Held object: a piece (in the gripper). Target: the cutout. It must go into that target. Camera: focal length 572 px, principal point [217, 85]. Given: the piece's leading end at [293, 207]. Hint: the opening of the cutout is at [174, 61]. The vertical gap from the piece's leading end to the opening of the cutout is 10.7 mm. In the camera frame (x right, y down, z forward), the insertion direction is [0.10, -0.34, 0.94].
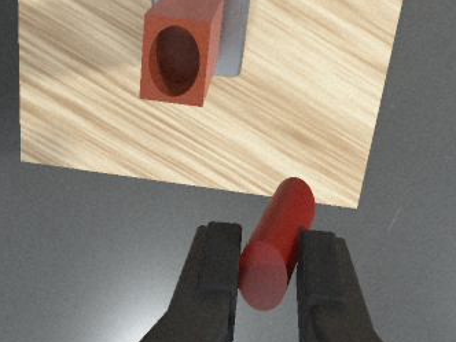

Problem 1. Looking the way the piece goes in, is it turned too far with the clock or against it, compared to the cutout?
Against it
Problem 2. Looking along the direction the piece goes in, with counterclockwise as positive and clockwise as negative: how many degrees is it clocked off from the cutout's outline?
4°
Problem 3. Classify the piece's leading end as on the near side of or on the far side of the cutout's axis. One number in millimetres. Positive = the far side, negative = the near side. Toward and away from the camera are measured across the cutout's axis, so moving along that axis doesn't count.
27.2
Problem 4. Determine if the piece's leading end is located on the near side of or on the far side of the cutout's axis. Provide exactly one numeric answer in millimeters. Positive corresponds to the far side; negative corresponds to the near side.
27.2
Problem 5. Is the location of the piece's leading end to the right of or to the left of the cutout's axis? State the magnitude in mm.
right, 33.6 mm
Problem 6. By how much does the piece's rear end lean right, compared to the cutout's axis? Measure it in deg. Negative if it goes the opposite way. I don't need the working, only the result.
-15
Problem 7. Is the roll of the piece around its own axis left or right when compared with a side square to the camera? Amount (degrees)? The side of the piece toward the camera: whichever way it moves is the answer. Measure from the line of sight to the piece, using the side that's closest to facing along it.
left, 16 degrees
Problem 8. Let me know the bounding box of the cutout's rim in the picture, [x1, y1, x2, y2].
[148, 25, 199, 96]
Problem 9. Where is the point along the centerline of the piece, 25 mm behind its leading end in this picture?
[265, 267]
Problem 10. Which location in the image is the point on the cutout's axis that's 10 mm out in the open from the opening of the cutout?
[166, 75]
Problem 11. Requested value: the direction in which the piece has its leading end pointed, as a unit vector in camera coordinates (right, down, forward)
[0.34, -0.29, 0.90]
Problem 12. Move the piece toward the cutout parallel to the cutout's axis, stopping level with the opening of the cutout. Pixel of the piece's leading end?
[292, 184]
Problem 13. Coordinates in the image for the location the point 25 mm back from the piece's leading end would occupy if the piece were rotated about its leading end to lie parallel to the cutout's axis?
[297, 275]
